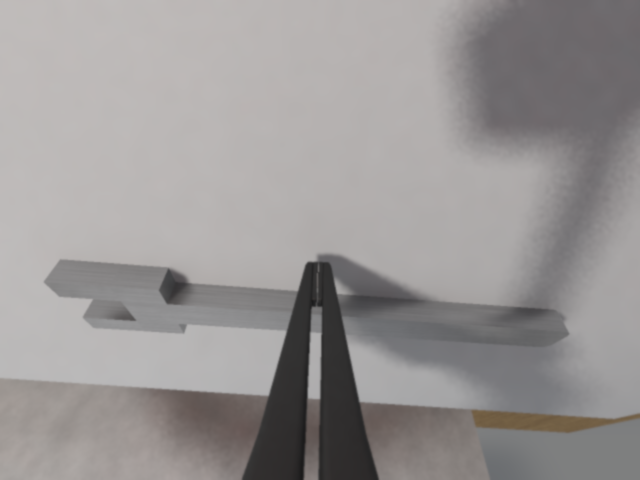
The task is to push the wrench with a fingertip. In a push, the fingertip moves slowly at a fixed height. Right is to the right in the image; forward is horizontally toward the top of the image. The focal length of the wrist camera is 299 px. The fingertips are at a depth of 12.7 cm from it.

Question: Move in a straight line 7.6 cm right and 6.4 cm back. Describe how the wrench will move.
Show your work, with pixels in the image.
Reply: The push goes from [318, 265] to [448, 333].
In the image, it goes mostly right.
The center of mass is at [305, 312].
The push's line passes above the center of mass.
Pushing right, above the center of mass, turns it clockwise.
Answer: It slides, and turns clockwise by about 10° (seen from above).
